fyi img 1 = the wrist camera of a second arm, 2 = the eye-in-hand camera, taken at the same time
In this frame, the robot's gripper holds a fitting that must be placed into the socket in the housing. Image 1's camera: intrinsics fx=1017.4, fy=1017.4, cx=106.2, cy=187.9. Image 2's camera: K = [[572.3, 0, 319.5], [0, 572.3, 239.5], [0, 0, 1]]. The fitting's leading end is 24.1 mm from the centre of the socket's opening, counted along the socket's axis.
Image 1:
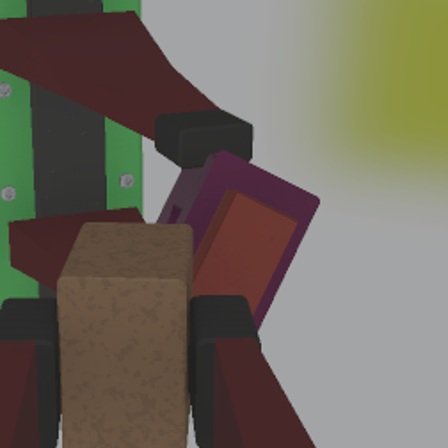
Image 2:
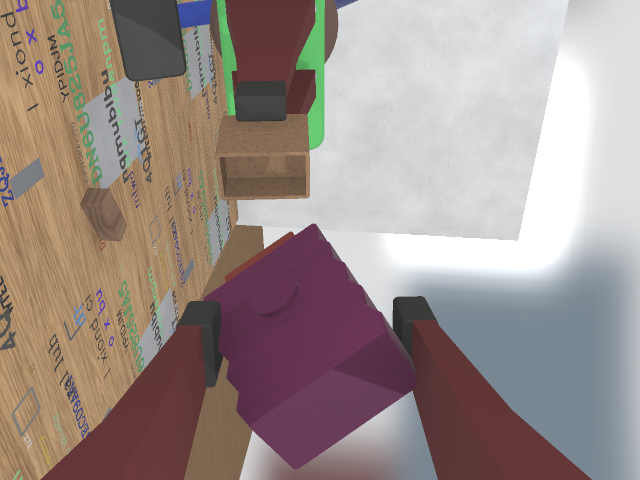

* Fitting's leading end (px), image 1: (240, 264)
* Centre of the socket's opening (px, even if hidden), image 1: (137, 307)
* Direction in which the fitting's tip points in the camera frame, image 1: [0.07, -0.01, -1.00]
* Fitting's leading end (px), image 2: (268, 267)
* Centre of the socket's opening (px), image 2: (264, 176)
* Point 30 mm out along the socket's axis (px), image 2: (260, 238)
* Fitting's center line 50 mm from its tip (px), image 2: (324, 375)
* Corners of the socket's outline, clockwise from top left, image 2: (219, 157), (305, 155), (306, 195), (224, 197)
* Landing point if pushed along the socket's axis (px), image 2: (270, 217)
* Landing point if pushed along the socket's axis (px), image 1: (240, 317)
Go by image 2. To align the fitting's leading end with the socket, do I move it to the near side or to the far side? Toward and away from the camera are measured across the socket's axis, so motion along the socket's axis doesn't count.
Near side
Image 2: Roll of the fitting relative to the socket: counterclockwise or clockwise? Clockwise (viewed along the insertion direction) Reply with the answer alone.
Counterclockwise
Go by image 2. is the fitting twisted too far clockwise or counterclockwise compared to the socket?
counterclockwise
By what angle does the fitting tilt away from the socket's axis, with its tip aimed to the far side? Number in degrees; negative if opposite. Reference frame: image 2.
13.0
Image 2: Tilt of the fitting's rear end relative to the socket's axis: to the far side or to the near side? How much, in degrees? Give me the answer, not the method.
Near side, 13.0°
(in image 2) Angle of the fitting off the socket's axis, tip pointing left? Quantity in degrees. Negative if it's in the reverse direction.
16.0
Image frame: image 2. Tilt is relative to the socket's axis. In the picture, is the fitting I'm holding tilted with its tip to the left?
Yes
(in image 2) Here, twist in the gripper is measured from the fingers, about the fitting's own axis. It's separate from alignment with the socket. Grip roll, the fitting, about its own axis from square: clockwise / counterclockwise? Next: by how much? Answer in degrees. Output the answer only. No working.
Counterclockwise, 28.7°
